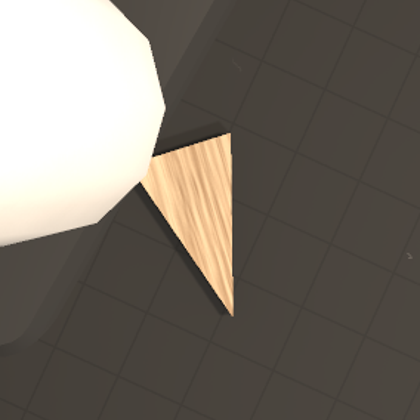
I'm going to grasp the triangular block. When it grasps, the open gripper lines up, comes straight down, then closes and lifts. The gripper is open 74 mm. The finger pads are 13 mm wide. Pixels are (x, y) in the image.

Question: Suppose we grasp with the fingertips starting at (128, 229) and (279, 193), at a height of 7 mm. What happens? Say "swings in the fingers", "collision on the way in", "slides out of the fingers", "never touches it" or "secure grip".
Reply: secure grip
